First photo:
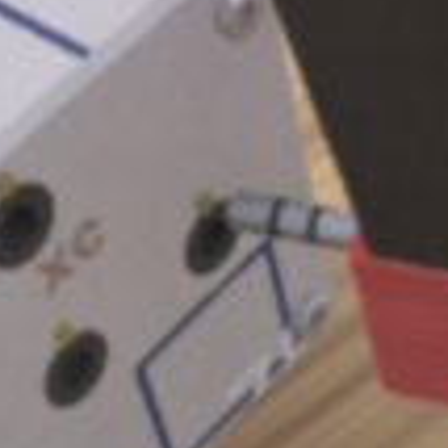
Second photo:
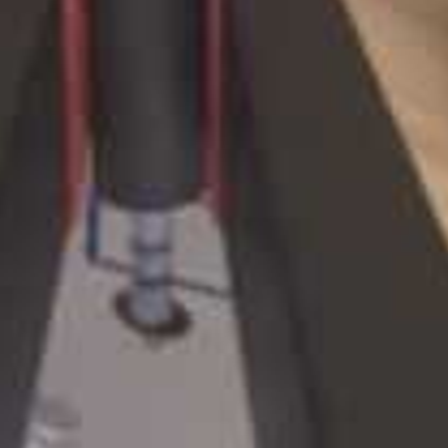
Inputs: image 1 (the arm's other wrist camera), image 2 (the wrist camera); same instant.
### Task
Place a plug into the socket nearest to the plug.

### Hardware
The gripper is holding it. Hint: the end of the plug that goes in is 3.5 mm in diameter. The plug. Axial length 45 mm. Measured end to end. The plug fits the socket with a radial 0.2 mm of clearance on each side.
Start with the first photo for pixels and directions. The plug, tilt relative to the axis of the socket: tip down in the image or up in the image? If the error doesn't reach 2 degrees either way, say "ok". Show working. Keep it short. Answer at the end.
Tip at (232, 209)
10 mm back along its center line: (339, 229)
If it were straight, that would be at (322, 258)
The difference has a component of 34.2 px up in the image
At about 11.71 px/mm, that's 34.2 / 11.71 = 2.9 mm
Its rear end leans asin(2.9 / 10) = 17° that way, so its tip points down in the image
Answer: Down

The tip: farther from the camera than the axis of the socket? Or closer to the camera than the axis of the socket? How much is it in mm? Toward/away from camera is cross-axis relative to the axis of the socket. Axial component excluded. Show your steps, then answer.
The first photo: tip at (232, 209), socket at (213, 237)
The second photo: tip at (152, 316), socket at (152, 313)
Let g be the gap along the axis, d the offset away from the first photo's camera, and s the offset downward in the first photo
s ≈ -3.0 mm
In the first photo it looks 0.3 mm out along the axis: 0.84 g + 0.54 d + 0.01 s = 0.3
In the second photo it looks 0.1 mm across the axis (right is positive): -0.66 d + 0.75 s = 0.1
Solving: g = 2.7 mm, d = -3.6 mm
Answer: Closer, 3.6 mm

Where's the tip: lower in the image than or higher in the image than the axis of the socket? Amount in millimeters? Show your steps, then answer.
Tip at (232, 209), socket at (213, 237)
Gap along the axis ≈ 2.6 mm
Pushed straight in, it lands at (209, 196)
Its miss has a component of 34.5 px up in the image
Scale that way ≈ 11.37 px/mm
Offset = 34.5 / 11.37 = 3.0 mm
Answer: Higher, 3.0 mm
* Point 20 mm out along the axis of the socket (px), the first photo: (390, 337)
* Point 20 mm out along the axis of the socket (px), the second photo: (221, 125)
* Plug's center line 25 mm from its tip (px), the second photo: (147, 67)
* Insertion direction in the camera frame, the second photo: [-0.29, 0.88, 0.37]
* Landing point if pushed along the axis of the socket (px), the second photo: (143, 341)
